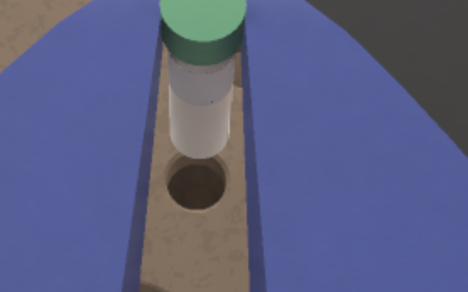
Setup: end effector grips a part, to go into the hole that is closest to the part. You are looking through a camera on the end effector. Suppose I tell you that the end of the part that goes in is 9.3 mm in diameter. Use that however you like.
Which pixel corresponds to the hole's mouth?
(196, 179)
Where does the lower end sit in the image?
(199, 133)
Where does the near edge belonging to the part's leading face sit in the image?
(198, 158)
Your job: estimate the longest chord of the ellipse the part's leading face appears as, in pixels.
54
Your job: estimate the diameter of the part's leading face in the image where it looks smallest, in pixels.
50
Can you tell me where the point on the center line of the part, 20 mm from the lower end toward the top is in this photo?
(201, 72)
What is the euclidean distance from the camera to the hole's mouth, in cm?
19.8 cm
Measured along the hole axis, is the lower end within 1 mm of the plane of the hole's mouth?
no
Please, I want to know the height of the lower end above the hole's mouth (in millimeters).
18.0
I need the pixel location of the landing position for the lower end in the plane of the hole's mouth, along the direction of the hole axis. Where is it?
(198, 179)
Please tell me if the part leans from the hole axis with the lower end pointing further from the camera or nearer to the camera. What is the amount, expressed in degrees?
0°
